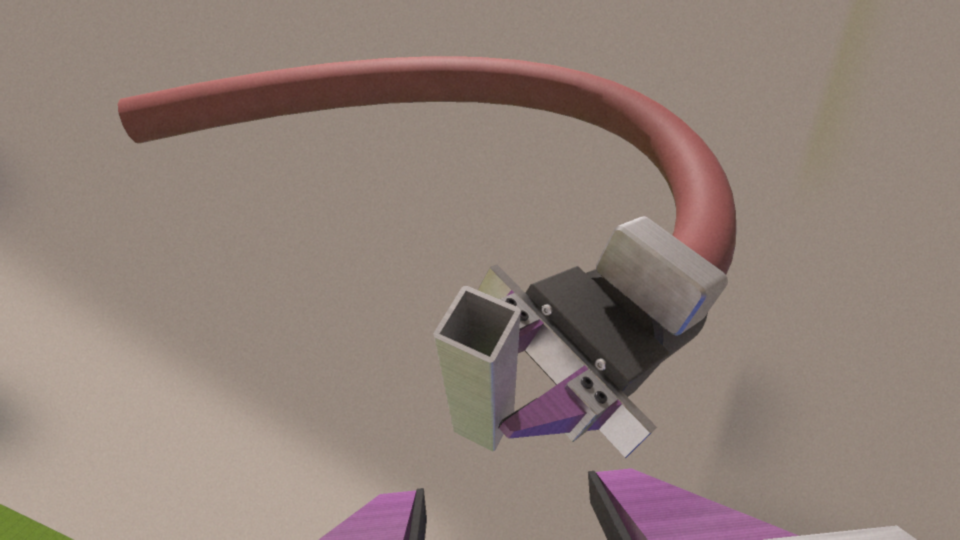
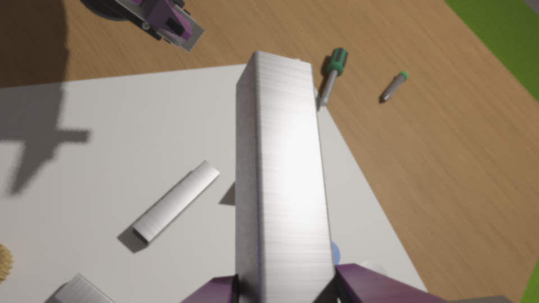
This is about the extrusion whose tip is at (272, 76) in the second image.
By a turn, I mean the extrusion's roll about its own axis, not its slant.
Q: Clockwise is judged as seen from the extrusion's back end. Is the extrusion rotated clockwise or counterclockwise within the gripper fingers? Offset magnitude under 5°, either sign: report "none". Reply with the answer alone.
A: Clockwise
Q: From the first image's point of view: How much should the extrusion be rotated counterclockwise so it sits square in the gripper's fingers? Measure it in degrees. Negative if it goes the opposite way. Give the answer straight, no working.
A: -23
